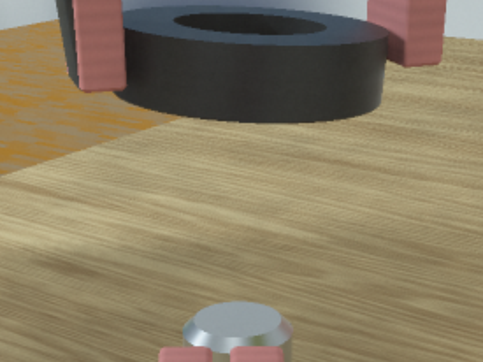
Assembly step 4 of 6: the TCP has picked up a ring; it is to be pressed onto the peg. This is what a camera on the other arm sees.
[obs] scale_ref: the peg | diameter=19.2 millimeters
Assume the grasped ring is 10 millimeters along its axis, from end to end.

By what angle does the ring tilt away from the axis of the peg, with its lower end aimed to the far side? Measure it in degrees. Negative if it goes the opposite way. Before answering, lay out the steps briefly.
Lower end at (246, 93)
10 mm back along its center line: (249, 25)
If it were straight, that would be at (245, 25)
The difference has a component of 0.2 px to the far side
At about 1.05 px/mm, that's 0.2 / 1.05 = 0.2 mm
Its rear end leans asin(0.2 / 10) = 1° that way, so its lower end points to the near side
Final answer: -1
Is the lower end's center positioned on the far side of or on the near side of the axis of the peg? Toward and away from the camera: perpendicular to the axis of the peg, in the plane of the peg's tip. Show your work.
Lower end at (246, 93), peg at (237, 318)
Gap along the axis ≈ 37.3 mm
Pushed straight on, it lands at (247, 313)
Its miss has a component of 4.9 px to the far side
Scale that way ≈ 2.35 px/mm
Offset = 4.9 / 2.35 = 2.1 mm
Final answer: Far side
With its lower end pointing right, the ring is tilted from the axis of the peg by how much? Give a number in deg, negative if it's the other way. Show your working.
Lower end at (246, 93)
10 mm back along its center line: (249, 25)
If it were straight, that would be at (245, 25)
The difference has a component of 4.3 px right
At about 6.62 px/mm, that's 4.3 / 6.62 = 0.6 mm
Its rear end leans asin(0.6 / 10) = 3° that way, so its lower end points left
Final answer: -3
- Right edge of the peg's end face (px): (281, 318)
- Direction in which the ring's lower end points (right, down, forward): [-0.04, 0.88, 0.47]
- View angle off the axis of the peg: 66°
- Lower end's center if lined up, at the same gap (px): (234, 96)
